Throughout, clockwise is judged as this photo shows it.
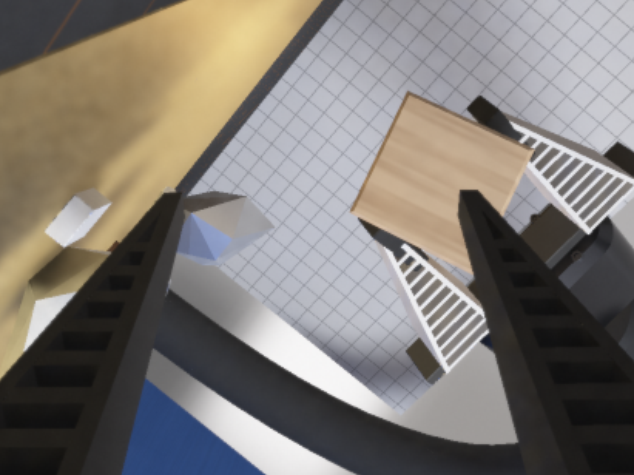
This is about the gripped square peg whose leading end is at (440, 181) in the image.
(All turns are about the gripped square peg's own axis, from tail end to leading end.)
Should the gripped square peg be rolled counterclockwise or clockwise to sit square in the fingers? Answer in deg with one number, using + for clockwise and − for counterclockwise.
+19
